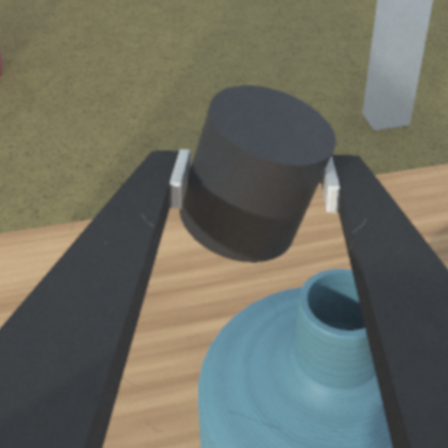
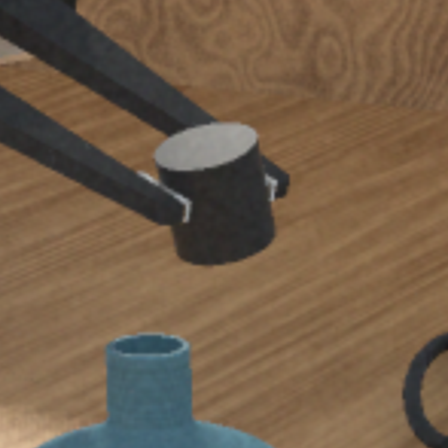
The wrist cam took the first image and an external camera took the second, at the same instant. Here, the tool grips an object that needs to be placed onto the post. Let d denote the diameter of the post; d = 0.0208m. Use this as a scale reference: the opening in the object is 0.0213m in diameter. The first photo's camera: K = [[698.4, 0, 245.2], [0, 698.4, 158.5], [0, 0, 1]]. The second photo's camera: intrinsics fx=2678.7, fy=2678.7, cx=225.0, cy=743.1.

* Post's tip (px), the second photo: (148, 345)
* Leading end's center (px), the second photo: (226, 241)
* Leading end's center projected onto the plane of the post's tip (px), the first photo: (236, 289)
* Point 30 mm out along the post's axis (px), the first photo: (359, 199)
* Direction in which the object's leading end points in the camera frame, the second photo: [0.20, 0.79, 0.58]
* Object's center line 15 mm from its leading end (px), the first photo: (257, 164)
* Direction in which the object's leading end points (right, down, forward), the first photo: [-0.28, 0.77, 0.57]
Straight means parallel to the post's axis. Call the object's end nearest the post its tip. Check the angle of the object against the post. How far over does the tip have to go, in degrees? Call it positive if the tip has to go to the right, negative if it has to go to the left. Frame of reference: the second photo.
-11°
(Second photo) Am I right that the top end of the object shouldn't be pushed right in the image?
No
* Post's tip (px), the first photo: (344, 300)
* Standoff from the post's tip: 21.4 mm
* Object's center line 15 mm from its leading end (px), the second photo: (214, 186)
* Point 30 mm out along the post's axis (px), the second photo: (144, 223)
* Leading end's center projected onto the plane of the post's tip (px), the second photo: (227, 326)
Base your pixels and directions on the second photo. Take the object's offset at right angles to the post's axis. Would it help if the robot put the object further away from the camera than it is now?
No
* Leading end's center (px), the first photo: (237, 219)
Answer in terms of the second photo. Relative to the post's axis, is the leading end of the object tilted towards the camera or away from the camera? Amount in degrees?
11° away
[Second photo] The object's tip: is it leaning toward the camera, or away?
away
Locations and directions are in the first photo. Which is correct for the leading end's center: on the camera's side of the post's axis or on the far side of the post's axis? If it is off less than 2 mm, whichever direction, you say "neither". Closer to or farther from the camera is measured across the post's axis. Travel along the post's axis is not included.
neither
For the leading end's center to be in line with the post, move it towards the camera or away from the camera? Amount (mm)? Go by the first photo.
0.6 mm towards
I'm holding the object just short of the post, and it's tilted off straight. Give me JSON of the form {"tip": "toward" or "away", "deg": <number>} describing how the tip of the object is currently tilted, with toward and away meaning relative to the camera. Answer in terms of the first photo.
{"tip": "toward", "deg": 2}
